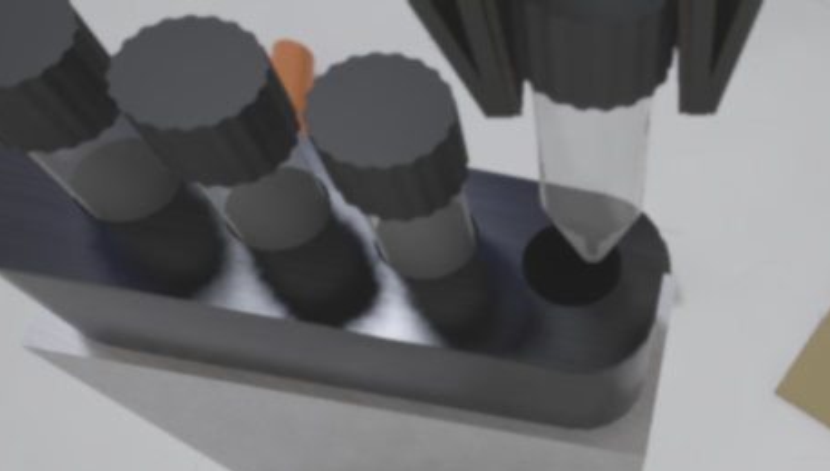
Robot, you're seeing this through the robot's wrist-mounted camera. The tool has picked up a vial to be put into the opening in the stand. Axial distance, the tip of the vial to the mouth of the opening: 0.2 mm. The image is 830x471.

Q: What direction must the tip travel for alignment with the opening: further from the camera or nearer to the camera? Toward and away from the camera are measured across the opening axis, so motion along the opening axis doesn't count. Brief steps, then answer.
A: Tip at [592, 252], opening at [572, 263]
Gap along the axis ≈ 0.2 mm
Pushed straight in, it lands at [592, 253]
Its miss has a component of 9.8 px further from the camera
Scale that way ≈ 5.79 px/mm
Offset = 9.8 / 5.79 = 1.7 mm
Answer: nearer
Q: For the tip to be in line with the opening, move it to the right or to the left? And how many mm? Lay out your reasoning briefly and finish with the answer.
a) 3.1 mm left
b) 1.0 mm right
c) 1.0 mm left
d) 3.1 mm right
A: Tip at [592, 252], opening at [572, 263]
Gap along the axis ≈ 0.2 mm
Pushed straight in, it lands at [592, 253]
Its miss has a component of 20.8 px to the right
Scale that way ≈ 6.8 px/mm
Offset = 20.8 / 6.8 = 3.1 mm
Answer: a
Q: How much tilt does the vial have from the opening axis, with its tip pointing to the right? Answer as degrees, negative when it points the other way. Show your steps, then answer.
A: Tip at [592, 252]
30 mm back along its center line: [592, 80]
If it were straight, that would be at [593, 92]
The difference has a component of 0.5 px to the left
At about 9.23 px/mm, that's 0.5 / 9.23 = 0.1 mm
Its tail end leans asin(0.1 / 30) = 0° that way
Answer: 0
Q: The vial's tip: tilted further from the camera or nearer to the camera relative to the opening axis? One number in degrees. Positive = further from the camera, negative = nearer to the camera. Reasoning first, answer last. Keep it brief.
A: Tip at [592, 252]
30 mm back along its center line: [592, 80]
If it were straight, that would be at [593, 92]
The difference has a component of 12.1 px further from the camera
At about 7.13 px/mm, that's 12.1 / 7.13 = 1.7 mm
Its tail end leans asin(1.7 / 30) = 3° that way, so its tip points nearer to the camera
Answer: -3
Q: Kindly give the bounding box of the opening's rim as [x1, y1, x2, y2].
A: [521, 221, 621, 306]
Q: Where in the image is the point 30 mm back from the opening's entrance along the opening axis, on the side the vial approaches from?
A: [565, 105]
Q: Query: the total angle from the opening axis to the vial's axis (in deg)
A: 3
